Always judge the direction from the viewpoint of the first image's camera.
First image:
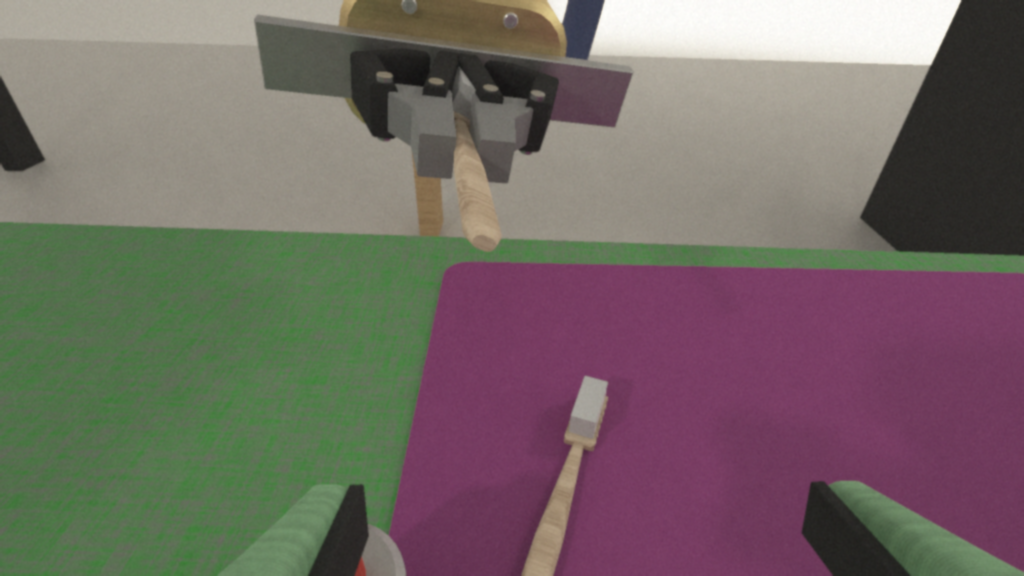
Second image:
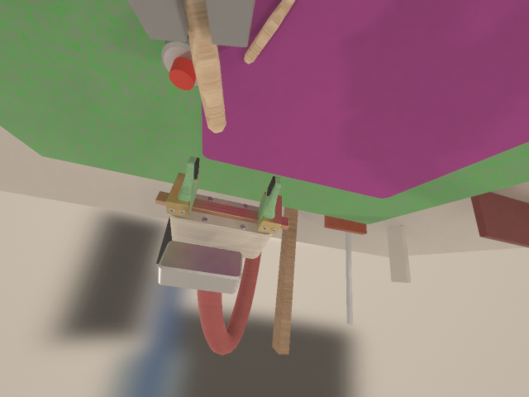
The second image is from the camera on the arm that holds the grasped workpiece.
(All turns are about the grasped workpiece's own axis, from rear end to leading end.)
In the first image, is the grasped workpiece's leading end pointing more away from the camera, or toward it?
Toward

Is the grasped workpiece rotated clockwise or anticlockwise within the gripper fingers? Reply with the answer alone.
Clockwise
